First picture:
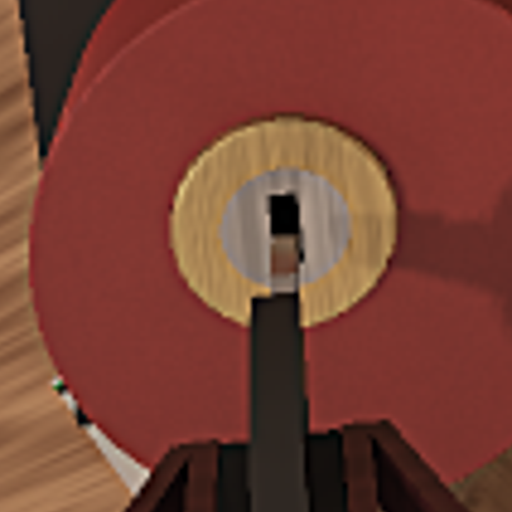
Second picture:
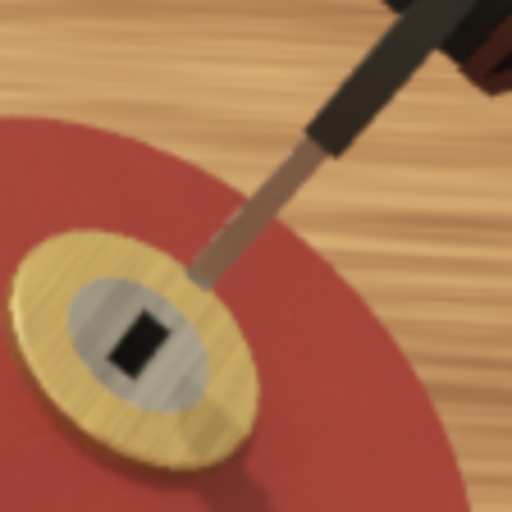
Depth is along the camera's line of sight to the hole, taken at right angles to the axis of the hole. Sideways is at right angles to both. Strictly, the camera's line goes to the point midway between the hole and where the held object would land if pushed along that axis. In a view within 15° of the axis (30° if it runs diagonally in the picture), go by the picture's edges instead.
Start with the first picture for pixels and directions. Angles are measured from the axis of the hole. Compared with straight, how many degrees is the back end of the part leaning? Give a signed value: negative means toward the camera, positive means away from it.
-3°
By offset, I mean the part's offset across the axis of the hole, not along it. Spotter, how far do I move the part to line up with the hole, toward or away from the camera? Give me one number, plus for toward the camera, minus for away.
-2.5 mm
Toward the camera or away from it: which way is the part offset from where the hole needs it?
Toward
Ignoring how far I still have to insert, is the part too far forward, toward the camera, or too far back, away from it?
It's too far forward.
